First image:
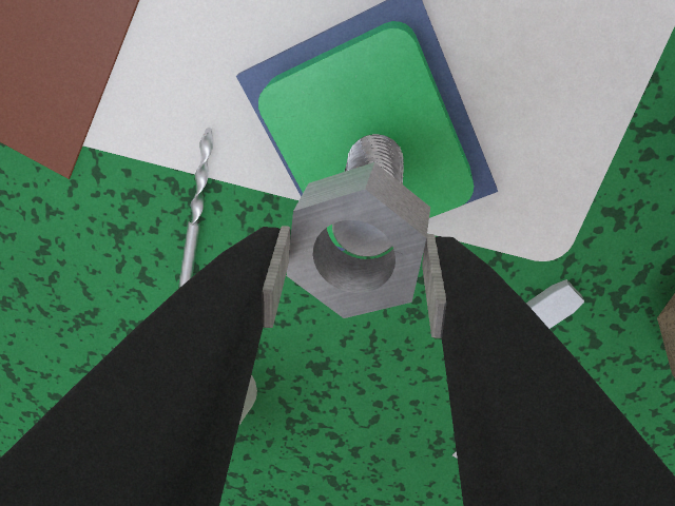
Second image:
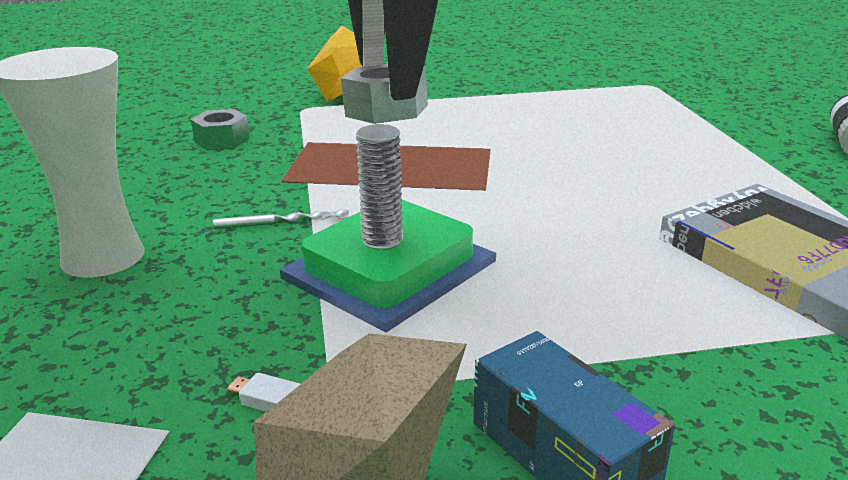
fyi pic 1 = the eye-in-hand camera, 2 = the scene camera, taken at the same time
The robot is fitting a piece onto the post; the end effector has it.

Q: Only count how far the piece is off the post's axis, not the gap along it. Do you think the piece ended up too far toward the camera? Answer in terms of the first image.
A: Yes

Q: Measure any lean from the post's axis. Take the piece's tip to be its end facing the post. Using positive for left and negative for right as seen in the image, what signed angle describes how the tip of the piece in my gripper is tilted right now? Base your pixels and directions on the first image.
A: -4°

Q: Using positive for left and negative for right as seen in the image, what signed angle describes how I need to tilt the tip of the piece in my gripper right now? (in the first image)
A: 4°

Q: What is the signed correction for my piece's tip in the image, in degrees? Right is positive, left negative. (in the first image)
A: -4°

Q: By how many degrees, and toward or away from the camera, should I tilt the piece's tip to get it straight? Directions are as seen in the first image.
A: 2 degrees, away from the camera.

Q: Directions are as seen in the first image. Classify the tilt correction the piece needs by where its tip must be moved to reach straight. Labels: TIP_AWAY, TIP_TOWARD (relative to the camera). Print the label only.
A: TIP_AWAY
